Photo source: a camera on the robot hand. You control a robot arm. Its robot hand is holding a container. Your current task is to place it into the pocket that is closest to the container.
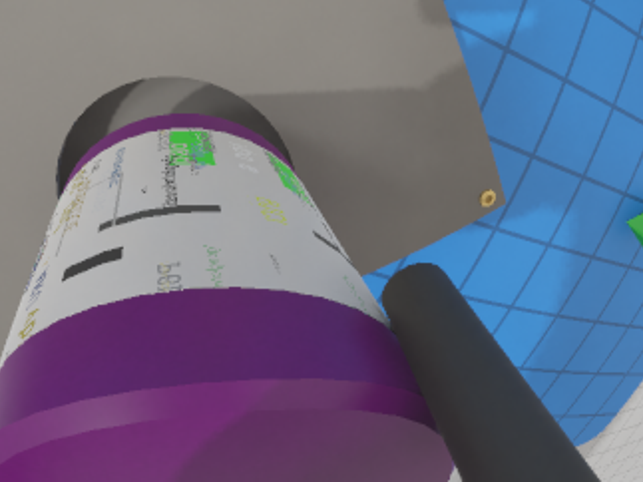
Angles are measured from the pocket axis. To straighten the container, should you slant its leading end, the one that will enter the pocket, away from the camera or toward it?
away

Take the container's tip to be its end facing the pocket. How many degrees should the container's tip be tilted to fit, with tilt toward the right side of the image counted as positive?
8°

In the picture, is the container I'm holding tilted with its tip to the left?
Yes

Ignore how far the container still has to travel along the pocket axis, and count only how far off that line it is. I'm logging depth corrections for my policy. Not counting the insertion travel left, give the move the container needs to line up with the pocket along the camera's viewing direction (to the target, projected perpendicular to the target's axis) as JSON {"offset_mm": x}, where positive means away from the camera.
{"offset_mm": -3.1}

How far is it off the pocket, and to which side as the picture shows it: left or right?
4.1 mm to the right
